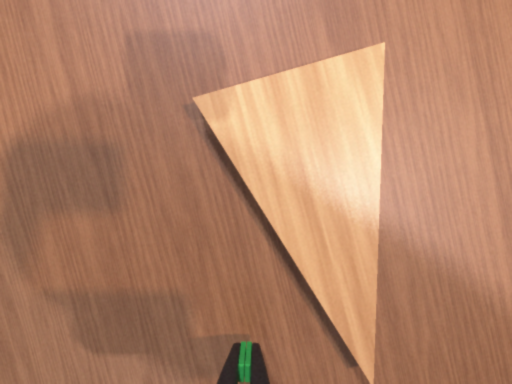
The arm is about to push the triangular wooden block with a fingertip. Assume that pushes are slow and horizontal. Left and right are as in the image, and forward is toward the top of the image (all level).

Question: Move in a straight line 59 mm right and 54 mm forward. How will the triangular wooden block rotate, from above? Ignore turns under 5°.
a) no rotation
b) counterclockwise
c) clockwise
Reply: b
